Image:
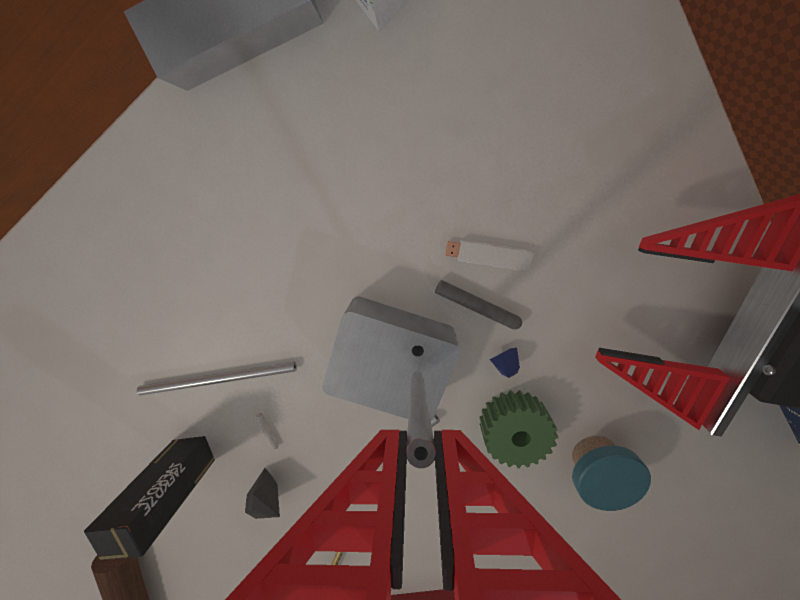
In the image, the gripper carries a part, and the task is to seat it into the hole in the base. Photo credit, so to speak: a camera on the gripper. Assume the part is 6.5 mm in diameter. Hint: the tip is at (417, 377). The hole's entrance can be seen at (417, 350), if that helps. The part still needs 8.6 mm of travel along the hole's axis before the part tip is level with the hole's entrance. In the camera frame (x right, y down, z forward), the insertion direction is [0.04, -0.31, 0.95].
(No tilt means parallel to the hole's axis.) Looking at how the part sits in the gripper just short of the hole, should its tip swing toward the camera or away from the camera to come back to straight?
Its tip should swing 21° toward the camera.
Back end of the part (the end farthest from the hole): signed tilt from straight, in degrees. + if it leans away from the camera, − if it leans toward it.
-21°
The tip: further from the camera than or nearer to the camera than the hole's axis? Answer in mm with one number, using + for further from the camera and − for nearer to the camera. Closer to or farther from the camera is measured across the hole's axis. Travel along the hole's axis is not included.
11.3
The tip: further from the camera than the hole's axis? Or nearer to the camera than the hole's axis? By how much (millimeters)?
Further, 11.3 mm
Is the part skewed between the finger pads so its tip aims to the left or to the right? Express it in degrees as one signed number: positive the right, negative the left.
-1
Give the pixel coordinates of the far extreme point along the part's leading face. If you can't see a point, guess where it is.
(417, 383)
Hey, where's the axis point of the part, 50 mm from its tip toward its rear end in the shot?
(418, 397)
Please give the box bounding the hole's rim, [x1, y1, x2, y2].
[411, 345, 424, 356]
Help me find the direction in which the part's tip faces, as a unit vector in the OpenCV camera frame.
[0.04, 0.06, 1.00]
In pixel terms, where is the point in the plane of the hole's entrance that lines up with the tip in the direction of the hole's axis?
(417, 369)
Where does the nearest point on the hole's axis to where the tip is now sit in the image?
(417, 358)
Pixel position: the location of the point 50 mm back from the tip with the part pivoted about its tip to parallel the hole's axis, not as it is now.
(417, 443)
